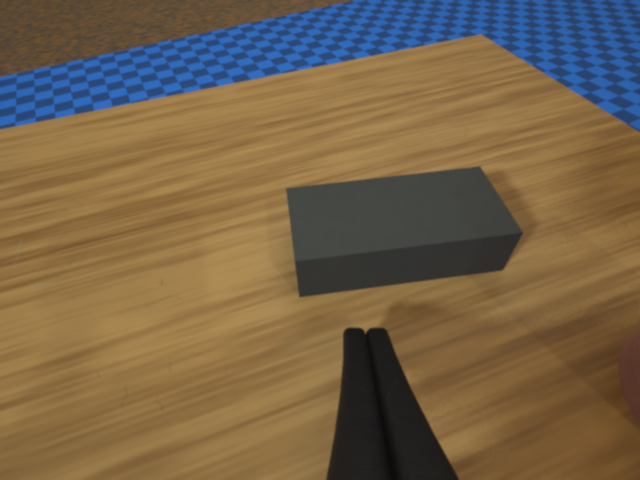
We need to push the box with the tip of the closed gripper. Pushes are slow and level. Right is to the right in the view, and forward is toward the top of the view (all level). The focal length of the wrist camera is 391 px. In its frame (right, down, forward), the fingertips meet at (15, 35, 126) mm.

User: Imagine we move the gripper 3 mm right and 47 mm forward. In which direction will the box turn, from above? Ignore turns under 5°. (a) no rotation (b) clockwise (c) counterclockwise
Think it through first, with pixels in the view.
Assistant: The push goes from (364, 348) to (362, 238).
In the view, it goes mostly up.
The center of mass is at (393, 229).
The push's line passes left of the center of mass.
Pushing up, left of the center of mass, turns it clockwise.
Answer: b

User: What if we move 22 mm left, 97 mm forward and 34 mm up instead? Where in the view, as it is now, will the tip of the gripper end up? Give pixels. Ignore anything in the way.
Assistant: (299, 97)

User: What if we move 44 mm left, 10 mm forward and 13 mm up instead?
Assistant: (224, 303)

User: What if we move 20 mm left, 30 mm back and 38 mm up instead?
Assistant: (289, 403)

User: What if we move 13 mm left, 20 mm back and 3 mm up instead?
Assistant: (323, 409)

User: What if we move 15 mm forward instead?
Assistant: (361, 308)

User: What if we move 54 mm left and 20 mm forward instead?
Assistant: (211, 297)

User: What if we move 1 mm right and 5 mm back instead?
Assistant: (369, 363)
